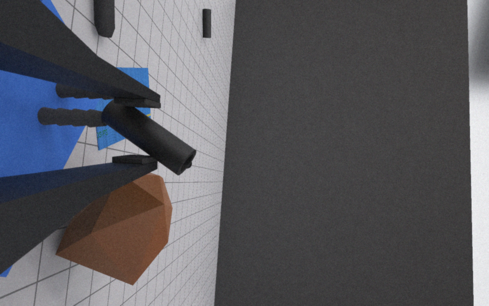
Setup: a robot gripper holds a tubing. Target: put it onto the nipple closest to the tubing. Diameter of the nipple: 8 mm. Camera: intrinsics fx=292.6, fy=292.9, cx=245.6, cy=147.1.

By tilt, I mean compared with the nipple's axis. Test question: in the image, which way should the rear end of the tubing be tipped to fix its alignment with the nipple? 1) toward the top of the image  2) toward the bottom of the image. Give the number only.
1

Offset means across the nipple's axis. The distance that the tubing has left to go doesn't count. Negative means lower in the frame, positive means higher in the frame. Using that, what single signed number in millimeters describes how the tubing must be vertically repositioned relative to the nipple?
-4.0 mm

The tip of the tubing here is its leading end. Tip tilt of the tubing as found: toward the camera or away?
As found, the tip is tilted 4° away from the camera.

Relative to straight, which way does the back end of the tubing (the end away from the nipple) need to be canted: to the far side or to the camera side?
Far side
